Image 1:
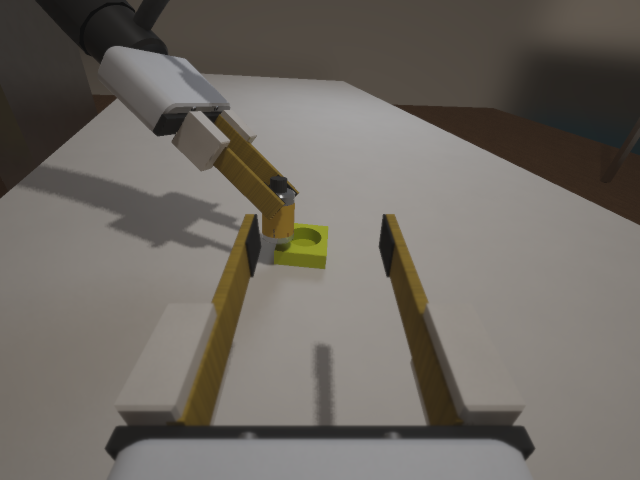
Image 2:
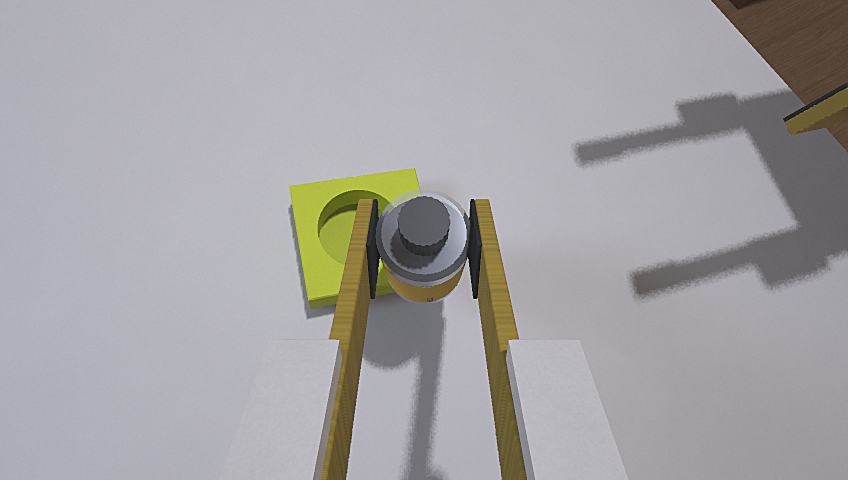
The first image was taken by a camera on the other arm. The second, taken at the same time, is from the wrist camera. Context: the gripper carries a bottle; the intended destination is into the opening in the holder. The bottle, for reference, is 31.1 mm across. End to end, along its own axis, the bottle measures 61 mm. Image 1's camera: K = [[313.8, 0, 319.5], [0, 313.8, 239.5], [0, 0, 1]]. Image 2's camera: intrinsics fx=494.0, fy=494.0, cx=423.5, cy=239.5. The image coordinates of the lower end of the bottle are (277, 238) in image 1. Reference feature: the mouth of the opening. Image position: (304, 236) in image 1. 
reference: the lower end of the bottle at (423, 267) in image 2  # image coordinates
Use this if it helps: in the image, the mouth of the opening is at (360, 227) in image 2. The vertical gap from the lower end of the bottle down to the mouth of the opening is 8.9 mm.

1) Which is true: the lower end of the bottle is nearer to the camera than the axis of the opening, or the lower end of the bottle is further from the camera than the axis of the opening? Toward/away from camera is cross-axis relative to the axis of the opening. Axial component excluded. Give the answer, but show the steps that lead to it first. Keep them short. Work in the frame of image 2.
Image 2: bottom at (423, 267), opening at (360, 227)
Image 1: bottom at (277, 238), opening at (304, 236)
Let g be the gap along the axis, d the offset away from image 2's camera, and s the offset to the right in image 2
s ≈ 30.5 mm
In image 2 it looks -14.0 mm out along the axis: 0.36 g + 0.92 d - 0.18 s = -14.0
In image 1 it looks -3.7 mm out along the axis: 0.83 g - 0.28 d - 0.48 s = -3.7
Solving: g = 8.9 mm, d = -12.7 mm
So: Nearer

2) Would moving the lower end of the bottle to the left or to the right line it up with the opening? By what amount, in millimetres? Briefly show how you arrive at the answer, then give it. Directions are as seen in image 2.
Bottom at (423, 267), opening at (360, 227)
Gap along the axis ≈ 8.9 mm
Pushed straight in, it lands at (420, 273)
Its miss has a component of 70.9 px to the right
Scale that way ≈ 2.32 px/mm
Offset = 70.9 / 2.32 = 30.6 mm
So: Left, 30.6 mm

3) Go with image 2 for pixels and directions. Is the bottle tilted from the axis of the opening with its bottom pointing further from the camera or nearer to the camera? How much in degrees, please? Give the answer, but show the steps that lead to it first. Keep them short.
If it were straight, the bottle would be seen about 19° from end-on
It's seen about 13° from end-on
Its tail end leans 19 - 13 = 6° nearer to the camera, so its bottom points further from the camera
So: Further, 6°

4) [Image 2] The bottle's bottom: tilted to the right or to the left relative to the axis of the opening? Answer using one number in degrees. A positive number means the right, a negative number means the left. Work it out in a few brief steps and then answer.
Bottom at (423, 267)
50 mm back along its center line: (423, 231)
If it were straight, that would be at (447, 223)
The difference has a component of 21.0 px to the left
At about 3.15 px/mm, that's 21.0 / 3.15 = 6.7 mm
Its tail end leans asin(6.7 / 50) = 8° that way, so its bottom points to the right
So: +8

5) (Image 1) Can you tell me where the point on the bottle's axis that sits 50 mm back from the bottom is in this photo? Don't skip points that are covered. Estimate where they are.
(278, 189)

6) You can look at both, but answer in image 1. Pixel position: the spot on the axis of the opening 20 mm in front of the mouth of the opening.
(305, 220)

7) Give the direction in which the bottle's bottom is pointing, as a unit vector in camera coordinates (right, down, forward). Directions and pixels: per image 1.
[-0.07, 0.91, 0.42]

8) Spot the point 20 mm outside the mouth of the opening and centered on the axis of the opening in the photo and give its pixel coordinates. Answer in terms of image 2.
(361, 209)

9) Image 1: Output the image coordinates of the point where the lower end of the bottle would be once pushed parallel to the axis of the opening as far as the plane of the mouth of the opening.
(277, 245)
